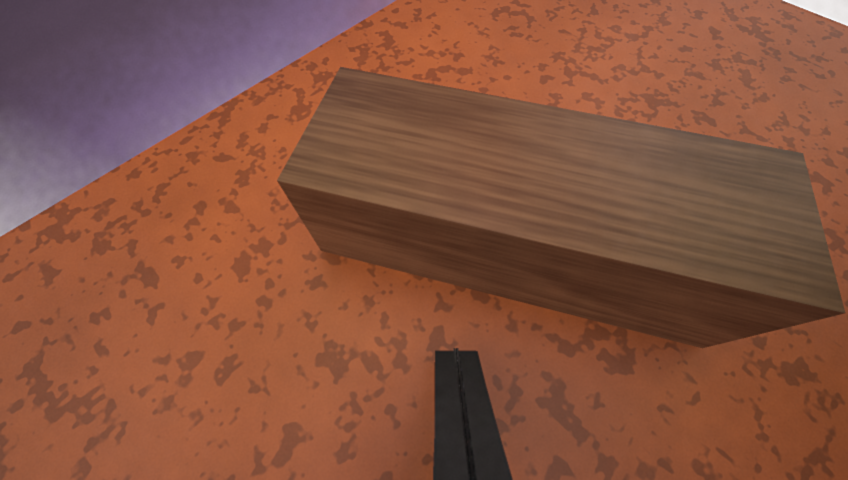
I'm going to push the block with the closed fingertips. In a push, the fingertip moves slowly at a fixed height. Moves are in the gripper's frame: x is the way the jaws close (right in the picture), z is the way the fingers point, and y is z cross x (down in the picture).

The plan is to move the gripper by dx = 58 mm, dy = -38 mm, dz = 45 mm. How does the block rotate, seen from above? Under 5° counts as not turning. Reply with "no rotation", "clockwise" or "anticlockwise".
anticlockwise
